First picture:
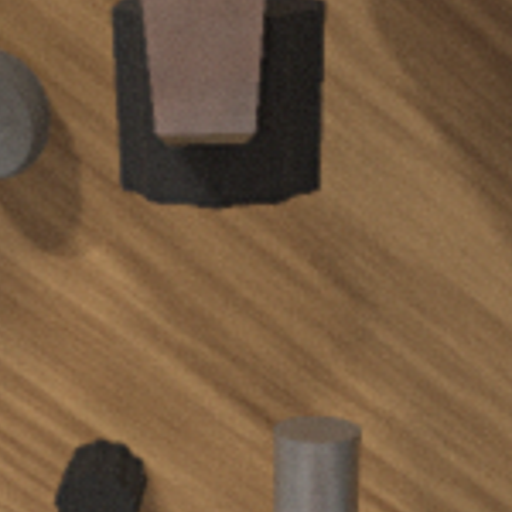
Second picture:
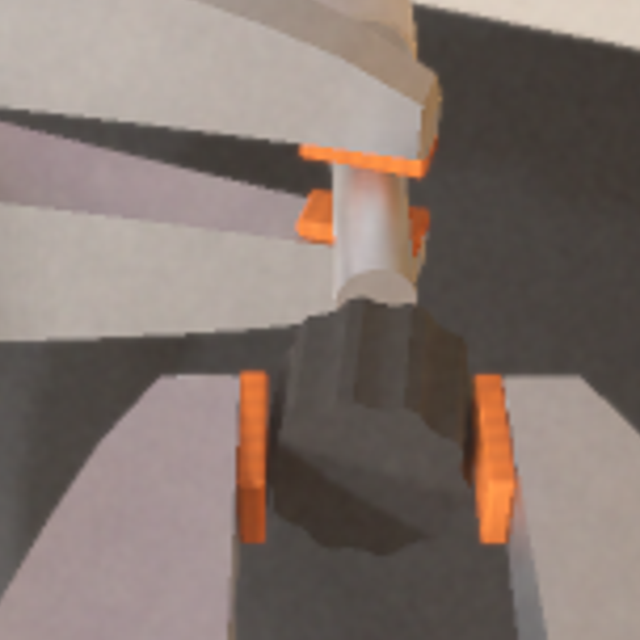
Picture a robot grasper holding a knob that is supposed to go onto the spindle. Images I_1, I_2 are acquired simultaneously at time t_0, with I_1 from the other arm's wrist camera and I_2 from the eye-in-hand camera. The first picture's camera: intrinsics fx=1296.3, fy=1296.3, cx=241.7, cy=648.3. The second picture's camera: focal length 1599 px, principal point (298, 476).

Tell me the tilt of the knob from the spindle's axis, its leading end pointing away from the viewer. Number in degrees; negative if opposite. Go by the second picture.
+1
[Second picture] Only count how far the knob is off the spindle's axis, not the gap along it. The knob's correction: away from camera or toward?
Away from the camera.
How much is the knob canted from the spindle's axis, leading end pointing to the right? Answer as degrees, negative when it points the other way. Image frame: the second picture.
+6
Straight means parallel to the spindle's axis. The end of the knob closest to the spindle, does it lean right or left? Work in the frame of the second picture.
It leans right.
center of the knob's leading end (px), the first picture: (221, 181)
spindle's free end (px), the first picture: (317, 429)
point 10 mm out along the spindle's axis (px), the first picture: (320, 325)
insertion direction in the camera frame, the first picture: [0.00, 0.89, 0.46]
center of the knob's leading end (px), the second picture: (377, 375)
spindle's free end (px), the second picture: (376, 302)
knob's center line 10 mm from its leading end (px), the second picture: (369, 449)
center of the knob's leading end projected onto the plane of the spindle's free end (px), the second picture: (368, 230)
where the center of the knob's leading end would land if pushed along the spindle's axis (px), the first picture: (223, 433)
